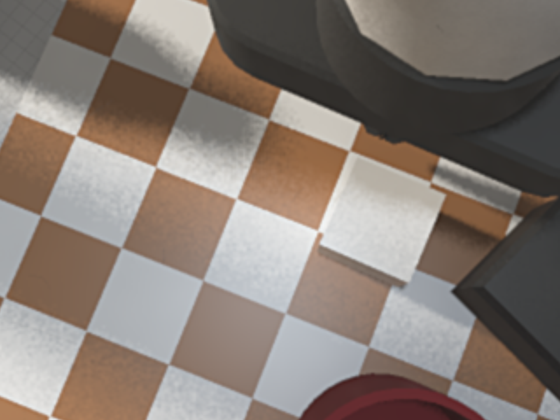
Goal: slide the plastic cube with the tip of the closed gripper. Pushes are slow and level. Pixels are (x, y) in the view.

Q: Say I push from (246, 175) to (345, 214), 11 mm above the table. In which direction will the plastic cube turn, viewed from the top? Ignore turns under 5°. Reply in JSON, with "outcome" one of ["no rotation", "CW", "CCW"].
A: {"outcome": "no rotation"}
